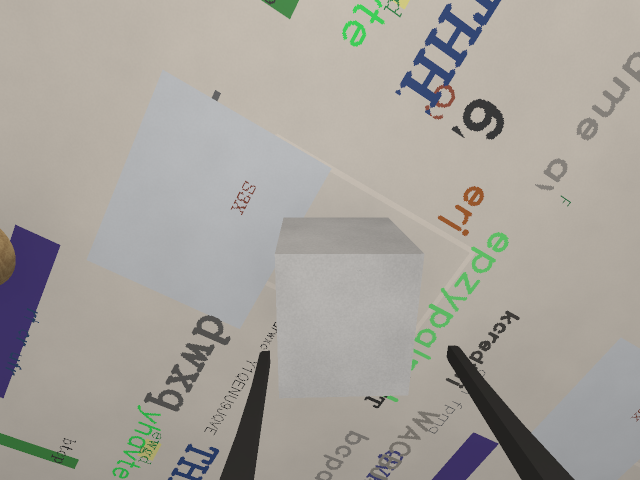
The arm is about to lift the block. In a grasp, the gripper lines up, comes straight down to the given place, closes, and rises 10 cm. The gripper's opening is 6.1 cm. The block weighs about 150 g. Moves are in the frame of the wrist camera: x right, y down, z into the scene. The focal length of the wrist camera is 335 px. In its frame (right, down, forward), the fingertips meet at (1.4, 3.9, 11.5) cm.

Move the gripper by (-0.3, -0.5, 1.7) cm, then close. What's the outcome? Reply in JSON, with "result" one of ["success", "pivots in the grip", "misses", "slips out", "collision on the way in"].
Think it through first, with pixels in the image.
Open fingertips: (269, 328) and (424, 324)
Their height above the table: 4.7 cm
Way in: clear.
The fingers overlap it by 0.5 cm from their tips.
Width at the pads: 5.1 cm
Once gripped, the pads press on it head-on.
Weight: about 150 g
Center of mass: (339, 297), 0.2 cm horizontally from the middle of where it's gripped
The pads can hold that.
Answer: {"result": "success"}
